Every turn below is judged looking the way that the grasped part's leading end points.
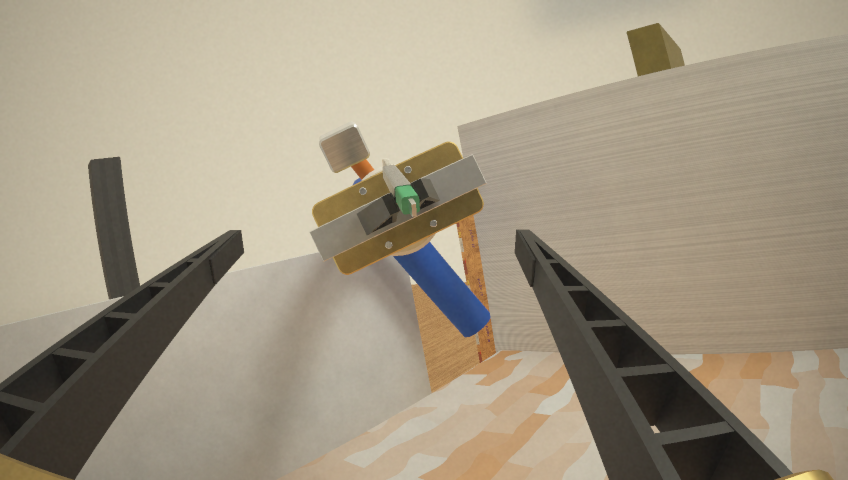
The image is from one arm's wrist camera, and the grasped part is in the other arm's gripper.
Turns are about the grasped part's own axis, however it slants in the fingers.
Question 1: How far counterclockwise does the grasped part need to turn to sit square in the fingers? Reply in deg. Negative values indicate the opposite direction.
-18
